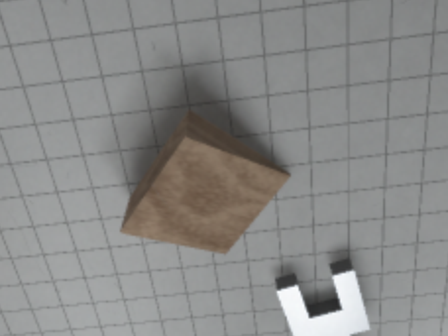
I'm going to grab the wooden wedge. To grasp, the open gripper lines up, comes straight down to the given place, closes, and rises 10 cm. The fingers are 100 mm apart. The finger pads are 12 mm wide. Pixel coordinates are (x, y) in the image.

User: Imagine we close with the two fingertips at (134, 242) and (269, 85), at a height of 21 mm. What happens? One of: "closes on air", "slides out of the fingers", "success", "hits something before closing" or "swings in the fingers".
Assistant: success
